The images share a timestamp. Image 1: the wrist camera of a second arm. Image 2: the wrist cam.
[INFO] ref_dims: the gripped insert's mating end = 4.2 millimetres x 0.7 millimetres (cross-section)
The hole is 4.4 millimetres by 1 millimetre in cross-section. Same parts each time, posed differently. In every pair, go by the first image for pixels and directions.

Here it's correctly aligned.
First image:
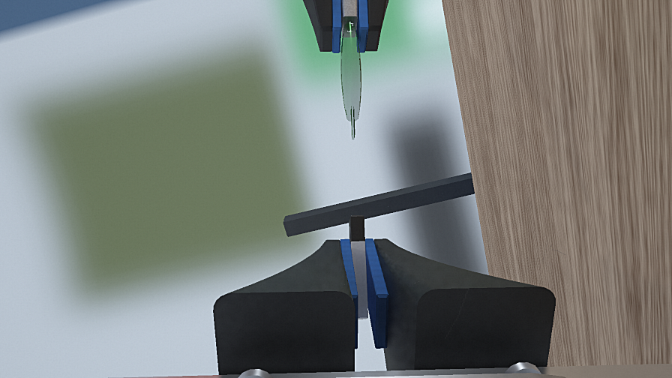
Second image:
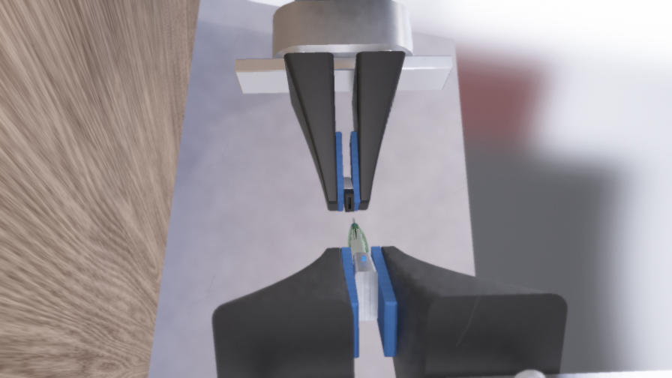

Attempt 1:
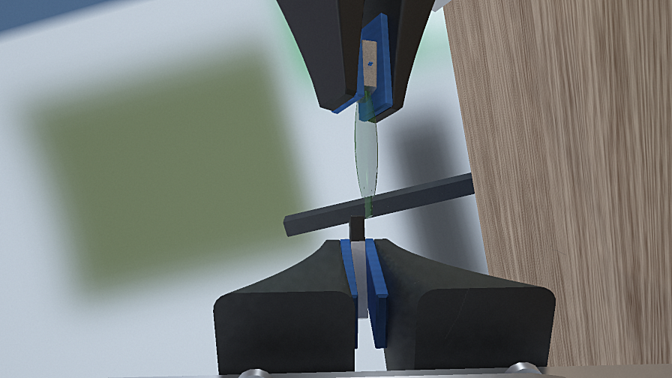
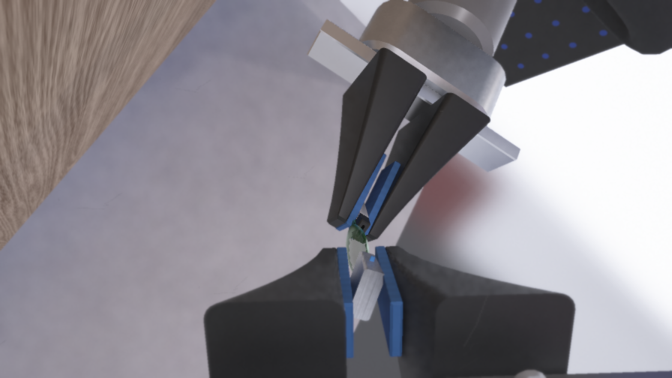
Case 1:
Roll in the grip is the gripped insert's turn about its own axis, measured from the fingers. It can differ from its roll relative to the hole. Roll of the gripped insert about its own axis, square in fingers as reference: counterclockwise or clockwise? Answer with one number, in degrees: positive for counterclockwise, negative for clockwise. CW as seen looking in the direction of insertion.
-19
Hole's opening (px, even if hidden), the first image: (356, 218)

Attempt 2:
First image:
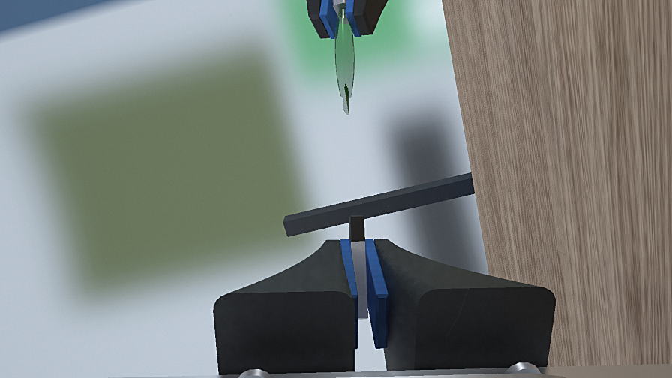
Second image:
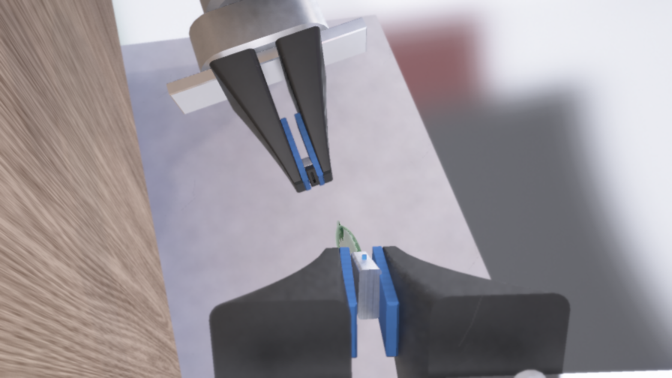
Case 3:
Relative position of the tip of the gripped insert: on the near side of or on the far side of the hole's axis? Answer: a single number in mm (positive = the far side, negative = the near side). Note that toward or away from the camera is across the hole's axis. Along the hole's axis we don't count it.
9.2
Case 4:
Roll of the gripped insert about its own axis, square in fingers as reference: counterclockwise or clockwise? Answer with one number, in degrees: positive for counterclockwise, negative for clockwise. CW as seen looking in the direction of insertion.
-2
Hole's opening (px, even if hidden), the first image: (356, 218)

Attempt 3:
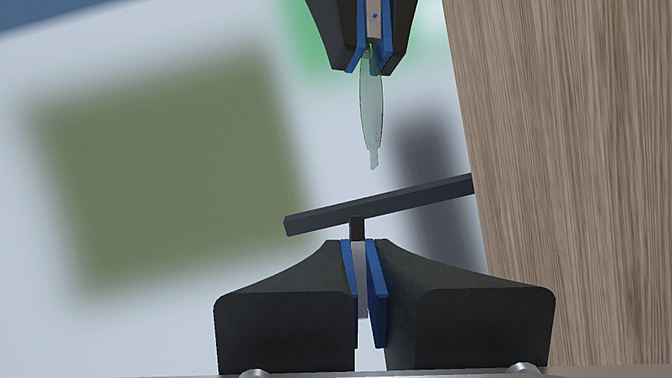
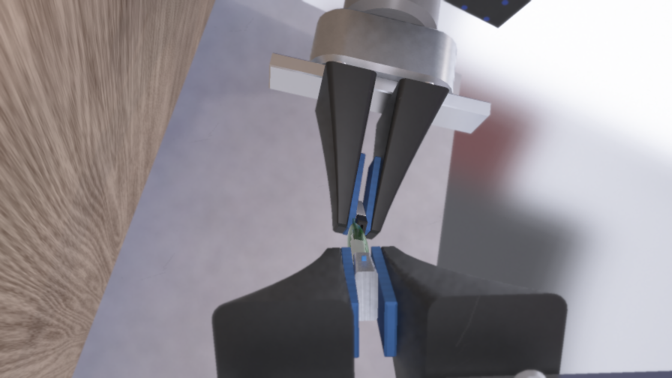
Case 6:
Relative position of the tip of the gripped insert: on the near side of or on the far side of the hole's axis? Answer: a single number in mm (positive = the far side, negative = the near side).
-5.2
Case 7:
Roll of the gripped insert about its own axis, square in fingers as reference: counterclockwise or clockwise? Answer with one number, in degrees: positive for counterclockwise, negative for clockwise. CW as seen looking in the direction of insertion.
0
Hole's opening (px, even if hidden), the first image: (356, 218)

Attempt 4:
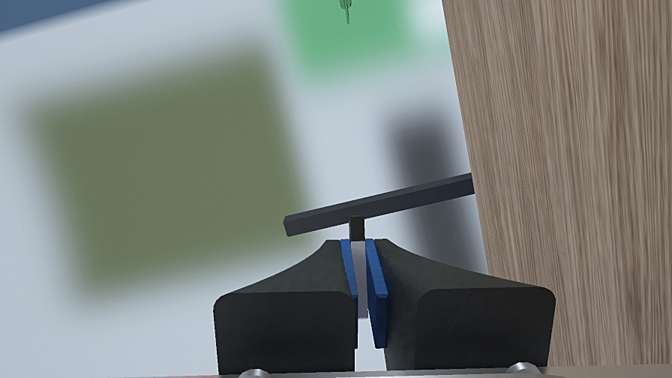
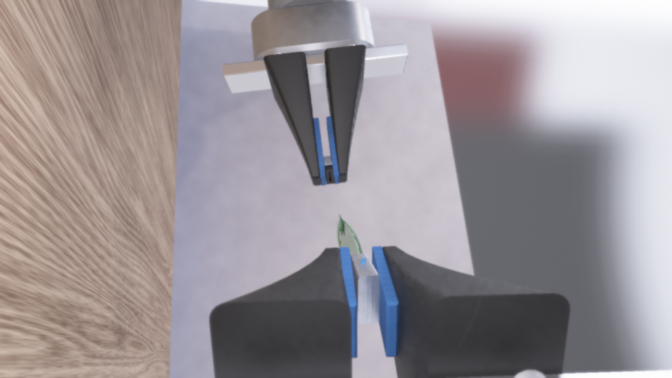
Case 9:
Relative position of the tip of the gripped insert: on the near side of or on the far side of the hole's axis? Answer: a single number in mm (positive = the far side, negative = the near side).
-1.2
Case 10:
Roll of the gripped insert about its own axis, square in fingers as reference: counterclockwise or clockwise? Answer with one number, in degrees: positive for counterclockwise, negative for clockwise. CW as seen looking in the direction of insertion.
0
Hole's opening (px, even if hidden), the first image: (356, 218)

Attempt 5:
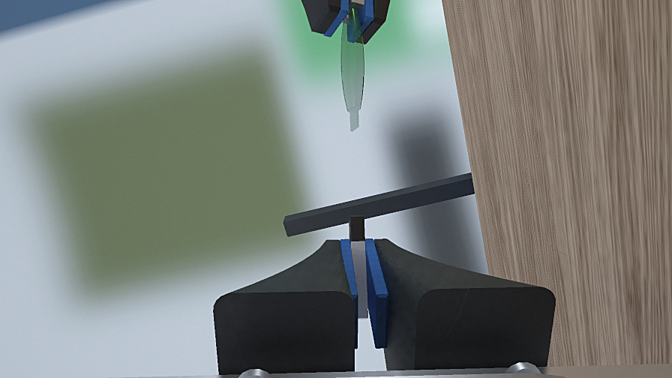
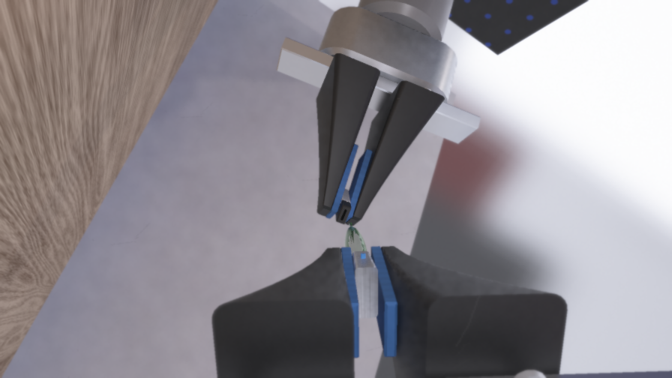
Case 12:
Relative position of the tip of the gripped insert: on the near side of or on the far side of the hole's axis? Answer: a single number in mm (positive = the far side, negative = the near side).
-3.3
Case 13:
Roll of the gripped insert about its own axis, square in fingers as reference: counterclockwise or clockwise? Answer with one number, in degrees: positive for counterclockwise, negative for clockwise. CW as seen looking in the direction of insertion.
0
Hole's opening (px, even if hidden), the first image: (356, 218)
